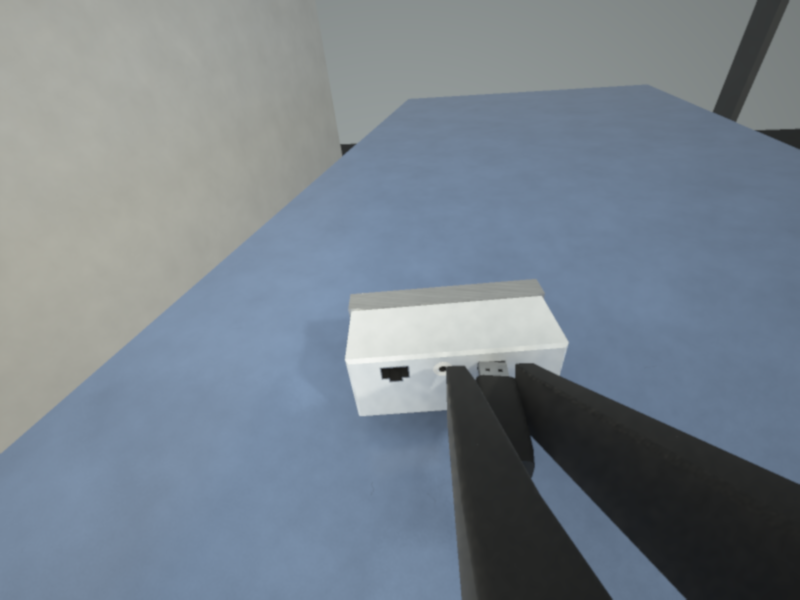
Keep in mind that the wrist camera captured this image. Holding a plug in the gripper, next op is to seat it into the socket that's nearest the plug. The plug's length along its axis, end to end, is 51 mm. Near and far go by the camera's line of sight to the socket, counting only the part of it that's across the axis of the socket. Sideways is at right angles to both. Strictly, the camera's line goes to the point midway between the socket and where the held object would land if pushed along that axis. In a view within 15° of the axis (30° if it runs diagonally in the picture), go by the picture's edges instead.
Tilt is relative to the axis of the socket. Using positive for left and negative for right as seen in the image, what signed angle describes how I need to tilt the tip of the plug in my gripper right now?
5°
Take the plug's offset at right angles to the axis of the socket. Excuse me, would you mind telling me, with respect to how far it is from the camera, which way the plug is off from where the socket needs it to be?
Too near the camera
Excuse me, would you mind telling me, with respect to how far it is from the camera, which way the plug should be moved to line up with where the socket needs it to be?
Farther from the camera
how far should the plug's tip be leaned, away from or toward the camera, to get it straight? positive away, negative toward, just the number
-10°
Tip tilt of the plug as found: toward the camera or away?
As found, the tip is tilted 10° away from the camera.
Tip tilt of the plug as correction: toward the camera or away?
As correction, the tip should be tilted 10° toward the camera.
